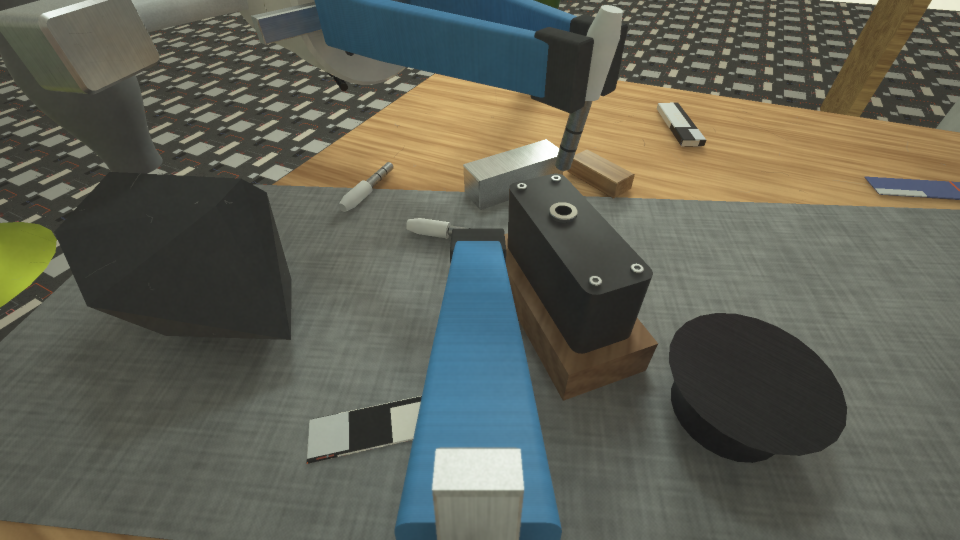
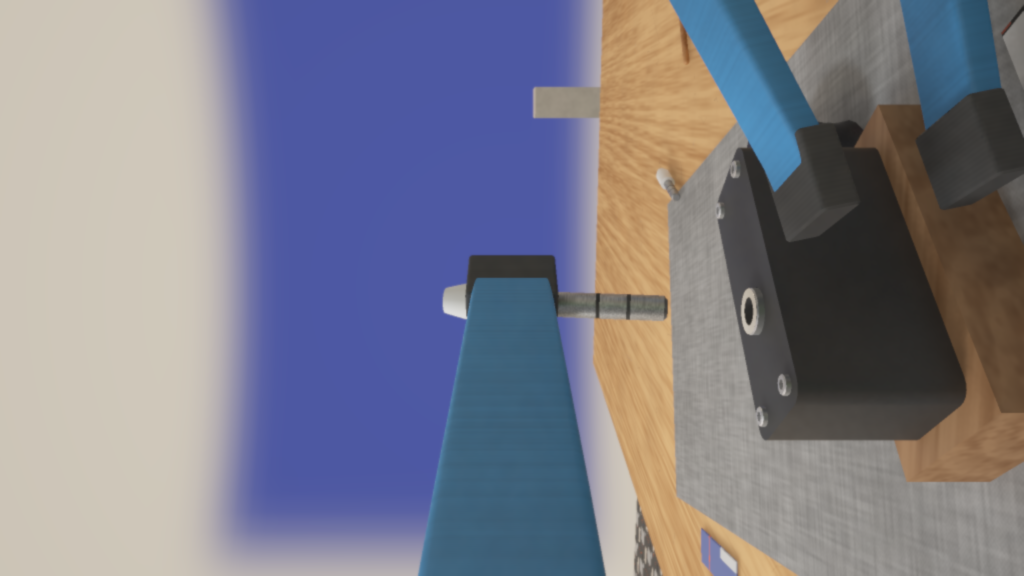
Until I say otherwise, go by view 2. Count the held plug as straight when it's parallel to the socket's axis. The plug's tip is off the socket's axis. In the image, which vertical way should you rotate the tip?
Up
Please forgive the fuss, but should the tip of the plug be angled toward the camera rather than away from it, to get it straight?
No
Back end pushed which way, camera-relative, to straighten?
Toward the camera.
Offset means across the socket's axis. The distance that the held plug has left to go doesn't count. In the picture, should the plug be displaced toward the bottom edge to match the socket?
Yes
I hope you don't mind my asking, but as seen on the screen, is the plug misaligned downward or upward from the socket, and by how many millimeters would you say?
Upward, 0.7 mm
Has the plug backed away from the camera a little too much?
No
